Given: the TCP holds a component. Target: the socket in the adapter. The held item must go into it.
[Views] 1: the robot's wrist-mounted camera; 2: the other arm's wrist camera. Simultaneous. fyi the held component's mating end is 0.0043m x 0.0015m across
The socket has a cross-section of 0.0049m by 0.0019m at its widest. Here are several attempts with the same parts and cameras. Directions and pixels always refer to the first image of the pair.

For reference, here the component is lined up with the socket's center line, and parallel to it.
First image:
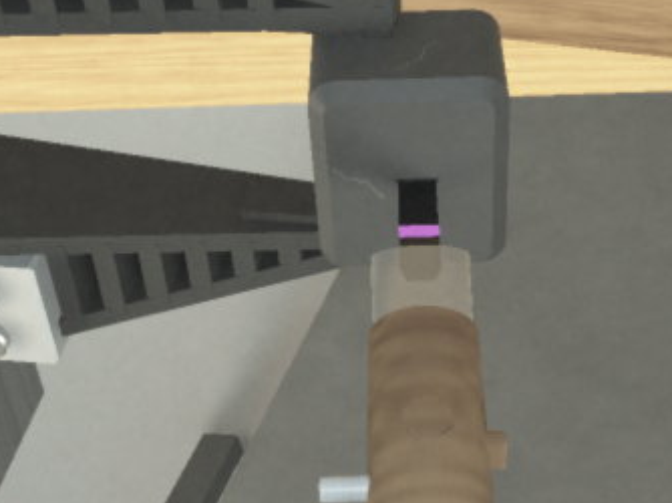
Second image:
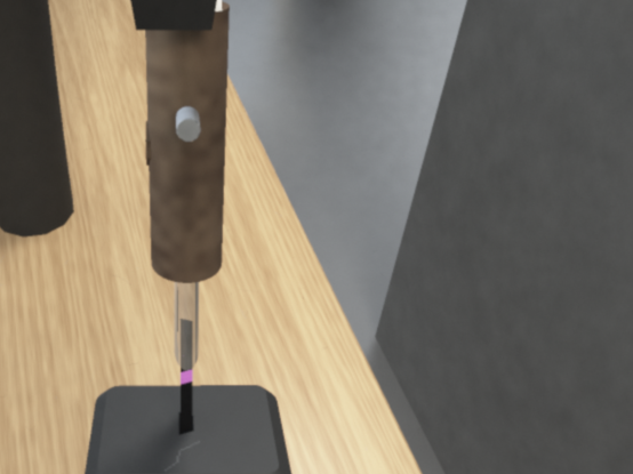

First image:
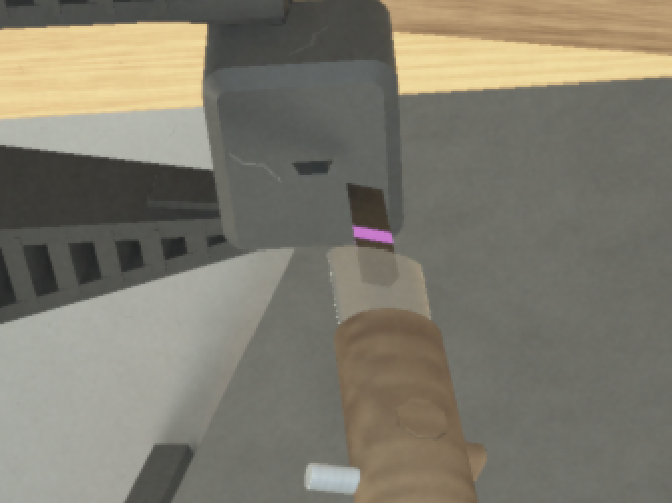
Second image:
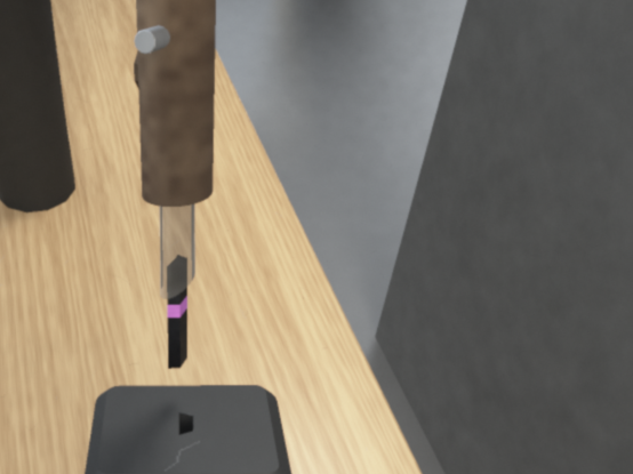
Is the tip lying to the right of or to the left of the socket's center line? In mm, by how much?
Right, 5.5 mm
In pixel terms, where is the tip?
[362, 191]
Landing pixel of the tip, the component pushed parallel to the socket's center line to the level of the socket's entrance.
[360, 158]
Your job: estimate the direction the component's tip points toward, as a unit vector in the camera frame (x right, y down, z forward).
[-0.15, -0.65, 0.75]

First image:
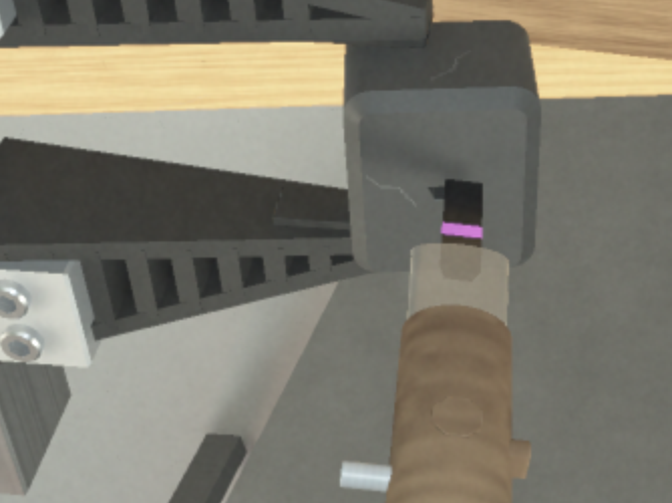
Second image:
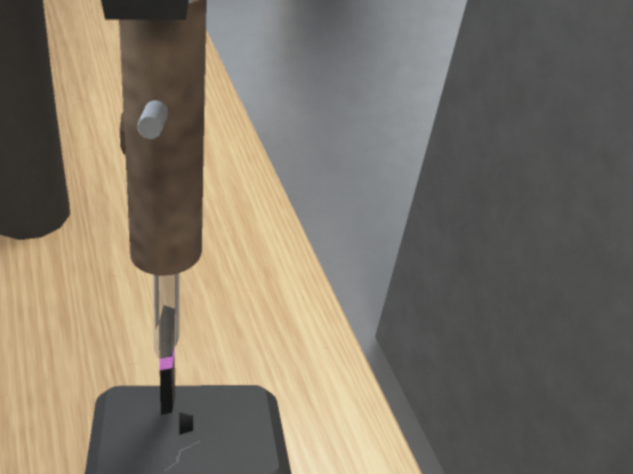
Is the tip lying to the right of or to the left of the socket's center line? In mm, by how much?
Right, 1.7 mm
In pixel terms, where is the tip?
[463, 185]
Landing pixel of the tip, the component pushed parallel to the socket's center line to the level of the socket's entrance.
[462, 176]
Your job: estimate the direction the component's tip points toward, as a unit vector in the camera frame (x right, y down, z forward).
[0.04, -0.66, 0.75]

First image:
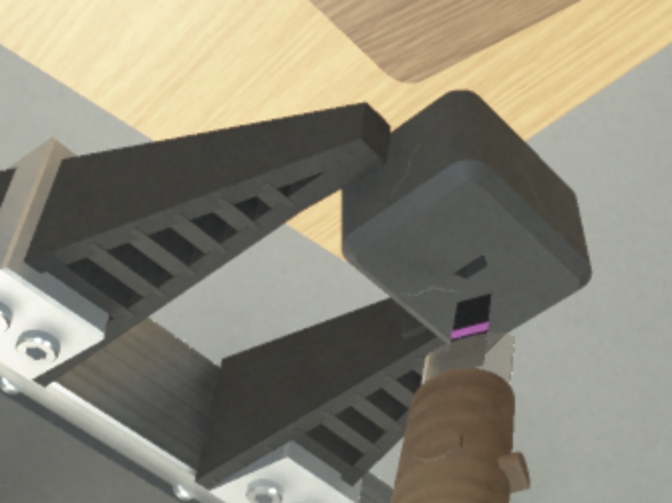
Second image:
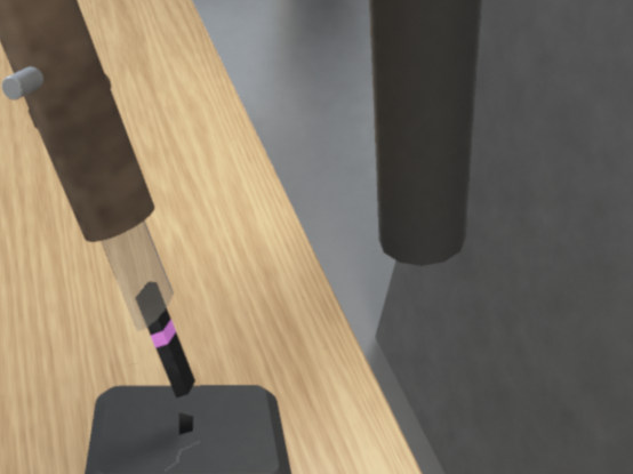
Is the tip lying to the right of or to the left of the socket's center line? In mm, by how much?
0.0 mm
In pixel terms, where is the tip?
[476, 302]
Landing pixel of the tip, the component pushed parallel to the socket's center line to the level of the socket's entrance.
[472, 269]
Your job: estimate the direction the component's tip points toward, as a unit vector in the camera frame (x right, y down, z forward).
[0.08, -0.41, 0.91]
